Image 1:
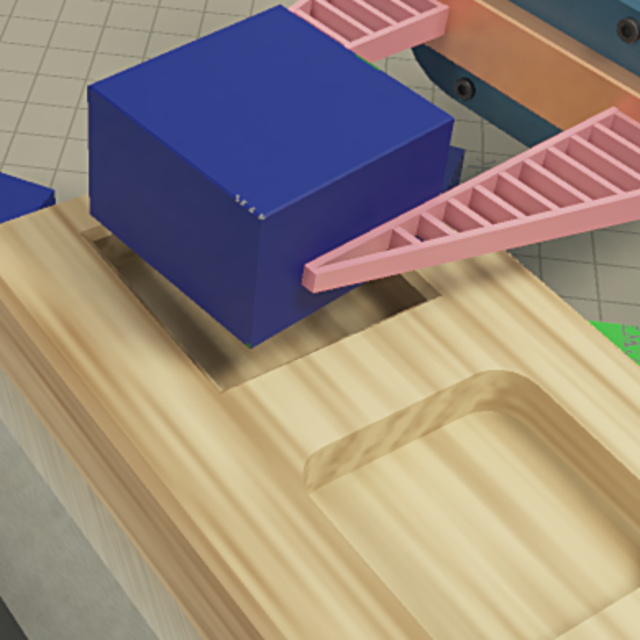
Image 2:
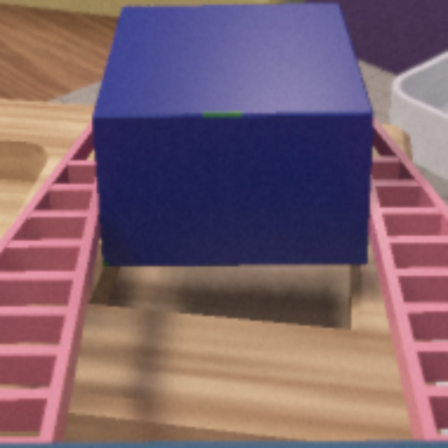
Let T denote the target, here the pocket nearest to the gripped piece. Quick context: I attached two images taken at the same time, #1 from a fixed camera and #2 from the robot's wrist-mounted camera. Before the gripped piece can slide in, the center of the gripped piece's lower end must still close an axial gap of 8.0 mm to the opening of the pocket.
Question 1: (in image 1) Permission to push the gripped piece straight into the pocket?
No. Twist the gripped piece 8 degrees clockwise, as seen from its top. Then slide it straight in.
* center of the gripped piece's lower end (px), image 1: [260, 230]
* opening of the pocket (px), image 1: [259, 263]
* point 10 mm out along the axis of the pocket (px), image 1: [262, 221]
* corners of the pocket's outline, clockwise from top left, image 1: [92, 234], [290, 162], [429, 293], [222, 383]
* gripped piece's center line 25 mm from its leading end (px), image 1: [270, 116]
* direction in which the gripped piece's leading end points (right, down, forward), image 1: [-0.08, 0.74, 0.67]
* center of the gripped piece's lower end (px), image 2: [233, 189]
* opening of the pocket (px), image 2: [233, 226]
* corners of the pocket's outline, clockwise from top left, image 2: [145, 154], [352, 169], [351, 322], [87, 296]
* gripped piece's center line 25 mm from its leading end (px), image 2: [231, 69]
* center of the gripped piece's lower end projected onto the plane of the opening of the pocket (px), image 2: [233, 226]
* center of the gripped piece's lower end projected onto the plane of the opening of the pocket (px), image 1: [258, 264]
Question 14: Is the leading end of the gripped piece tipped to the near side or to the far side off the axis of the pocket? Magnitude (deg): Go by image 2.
0 degrees
